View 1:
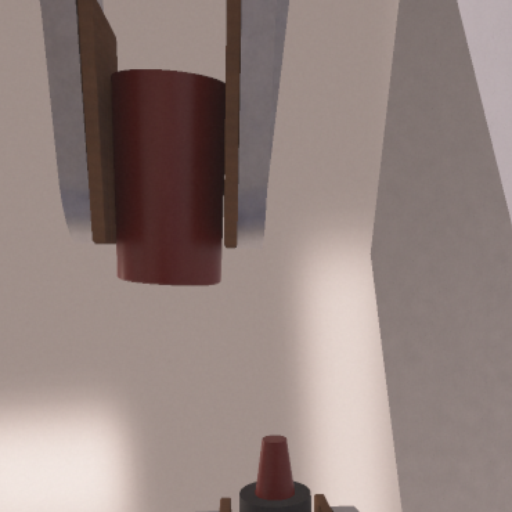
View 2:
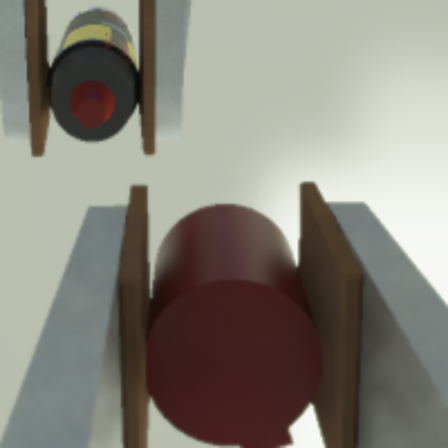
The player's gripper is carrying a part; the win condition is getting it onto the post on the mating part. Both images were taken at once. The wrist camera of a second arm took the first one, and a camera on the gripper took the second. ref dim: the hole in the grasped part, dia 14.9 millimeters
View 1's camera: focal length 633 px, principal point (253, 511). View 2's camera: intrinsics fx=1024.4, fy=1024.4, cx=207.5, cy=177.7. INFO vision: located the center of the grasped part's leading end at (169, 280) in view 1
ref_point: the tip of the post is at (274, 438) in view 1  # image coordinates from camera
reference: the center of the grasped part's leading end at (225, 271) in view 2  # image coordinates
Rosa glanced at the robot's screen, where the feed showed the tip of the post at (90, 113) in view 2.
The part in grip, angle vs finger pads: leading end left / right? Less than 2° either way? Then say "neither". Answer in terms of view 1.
neither
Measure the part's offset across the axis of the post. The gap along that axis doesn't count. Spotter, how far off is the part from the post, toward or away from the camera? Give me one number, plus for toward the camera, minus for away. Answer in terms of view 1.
-17.2 mm
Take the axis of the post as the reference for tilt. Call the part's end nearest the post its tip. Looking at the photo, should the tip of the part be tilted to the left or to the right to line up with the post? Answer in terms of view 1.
To the right.
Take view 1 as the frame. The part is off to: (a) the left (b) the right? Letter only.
a
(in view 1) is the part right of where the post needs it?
no
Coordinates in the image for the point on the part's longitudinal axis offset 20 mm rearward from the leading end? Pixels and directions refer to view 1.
(169, 154)
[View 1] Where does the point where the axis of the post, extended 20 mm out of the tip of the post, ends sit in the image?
(272, 320)
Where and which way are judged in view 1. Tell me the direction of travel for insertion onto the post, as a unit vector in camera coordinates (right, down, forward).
[0.03, 0.91, 0.42]
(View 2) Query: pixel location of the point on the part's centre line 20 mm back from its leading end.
(229, 327)
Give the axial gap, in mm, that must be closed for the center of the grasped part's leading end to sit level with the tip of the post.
25.2 mm
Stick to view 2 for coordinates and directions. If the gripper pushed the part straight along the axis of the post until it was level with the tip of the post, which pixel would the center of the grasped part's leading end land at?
(207, 218)
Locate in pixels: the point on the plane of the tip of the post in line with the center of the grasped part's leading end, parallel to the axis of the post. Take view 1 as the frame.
(180, 415)
